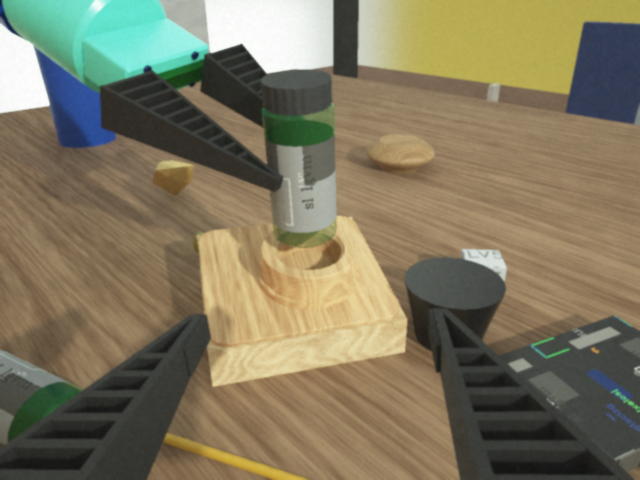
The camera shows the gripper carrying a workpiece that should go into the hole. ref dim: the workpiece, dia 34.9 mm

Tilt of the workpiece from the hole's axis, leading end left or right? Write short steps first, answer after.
Leading end at [305, 232]
50 mm back along its center line: [300, 148]
If it were straight, that would be at [306, 150]
The difference has a component of 5.7 px left
At about 1.99 px/mm, that's 5.7 / 1.99 = 2.9 mm
Its tail end leans asin(2.9 / 50) = 3° that way, so its leading end points right
Answer: right
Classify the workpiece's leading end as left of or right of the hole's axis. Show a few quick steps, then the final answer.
Leading end at [305, 232], hole at [309, 247]
Gap along the axis ≈ 7.4 mm
Pushed straight in, it lands at [305, 243]
Its miss has a component of 3.8 px left
Scale that way ≈ 1.78 px/mm
Offset = 3.8 / 1.78 = 2.1 mm
Answer: left
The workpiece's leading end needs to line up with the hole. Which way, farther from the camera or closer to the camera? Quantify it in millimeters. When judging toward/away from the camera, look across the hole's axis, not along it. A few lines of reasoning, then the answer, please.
Leading end at [305, 232], hole at [309, 247]
Gap along the axis ≈ 7.4 mm
Pushed straight in, it lands at [305, 243]
Its miss has a component of 4.2 px farther from the camera
Scale that way ≈ 1.05 px/mm
Offset = 4.2 / 1.05 = 4.0 mm
Answer: 4.0 mm closer
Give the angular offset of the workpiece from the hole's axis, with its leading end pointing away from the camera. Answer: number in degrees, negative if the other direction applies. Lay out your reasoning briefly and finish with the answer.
If it were straight, the workpiece would be seen about 55° from end-on
It's seen about 58° from end-on
Its tail end leans 58 - 55 = 3° farther from the camera, so its leading end points closer to the camera
Answer: -3
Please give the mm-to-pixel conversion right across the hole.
1.8
